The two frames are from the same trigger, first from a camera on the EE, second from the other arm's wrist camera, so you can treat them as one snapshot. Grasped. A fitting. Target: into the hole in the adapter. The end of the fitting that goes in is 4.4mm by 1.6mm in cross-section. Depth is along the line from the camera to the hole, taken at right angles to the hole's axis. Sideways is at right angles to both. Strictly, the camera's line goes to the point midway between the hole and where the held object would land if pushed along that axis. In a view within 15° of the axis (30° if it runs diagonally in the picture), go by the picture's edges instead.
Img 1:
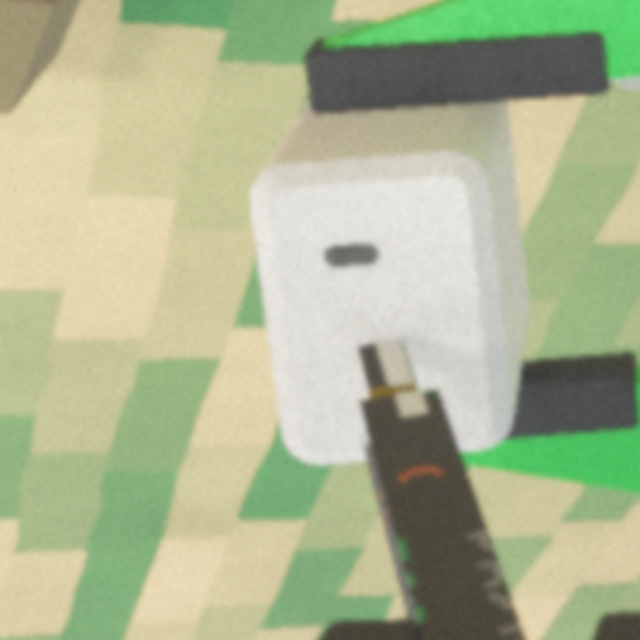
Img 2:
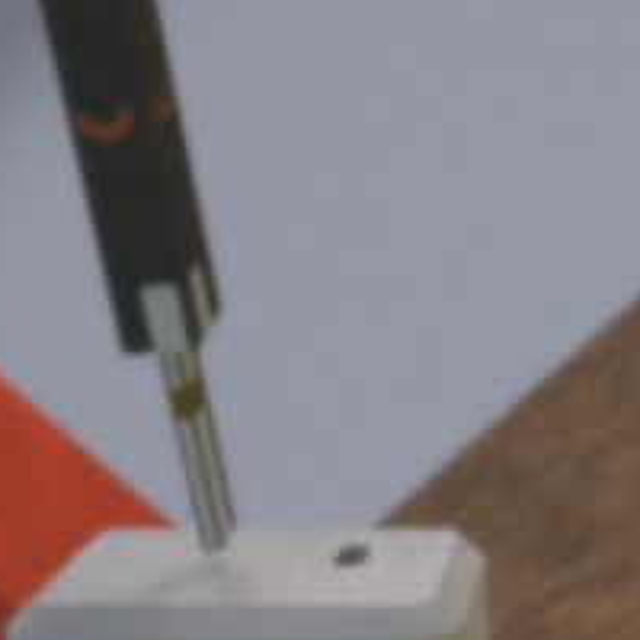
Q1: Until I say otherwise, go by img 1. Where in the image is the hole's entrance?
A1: (351, 255)
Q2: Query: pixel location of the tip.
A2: (380, 349)
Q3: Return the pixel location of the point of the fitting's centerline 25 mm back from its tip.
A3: (418, 474)
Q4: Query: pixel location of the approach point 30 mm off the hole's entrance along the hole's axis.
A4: (301, 370)
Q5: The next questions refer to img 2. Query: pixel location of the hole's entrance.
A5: (352, 555)
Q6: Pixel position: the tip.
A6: (219, 537)
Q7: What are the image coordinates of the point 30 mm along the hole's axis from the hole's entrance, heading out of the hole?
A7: (334, 104)
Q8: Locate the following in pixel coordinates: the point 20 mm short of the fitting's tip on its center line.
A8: (156, 255)
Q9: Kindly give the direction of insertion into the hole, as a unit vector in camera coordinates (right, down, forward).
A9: [0.00, 0.97, 0.22]
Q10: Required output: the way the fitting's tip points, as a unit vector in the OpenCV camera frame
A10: [0.10, 0.90, 0.43]
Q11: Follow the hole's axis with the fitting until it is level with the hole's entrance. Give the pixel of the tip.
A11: (221, 563)
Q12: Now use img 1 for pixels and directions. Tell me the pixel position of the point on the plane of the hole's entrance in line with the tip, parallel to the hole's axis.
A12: (382, 342)
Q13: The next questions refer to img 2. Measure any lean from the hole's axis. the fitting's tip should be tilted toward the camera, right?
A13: yes
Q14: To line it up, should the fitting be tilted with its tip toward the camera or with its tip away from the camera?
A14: Tilt it 11° with its tip toward the camera.
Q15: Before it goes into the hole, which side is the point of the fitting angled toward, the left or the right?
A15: It's angled toward the right.
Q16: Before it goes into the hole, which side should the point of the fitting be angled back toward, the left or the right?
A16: It should be angled back toward the left.
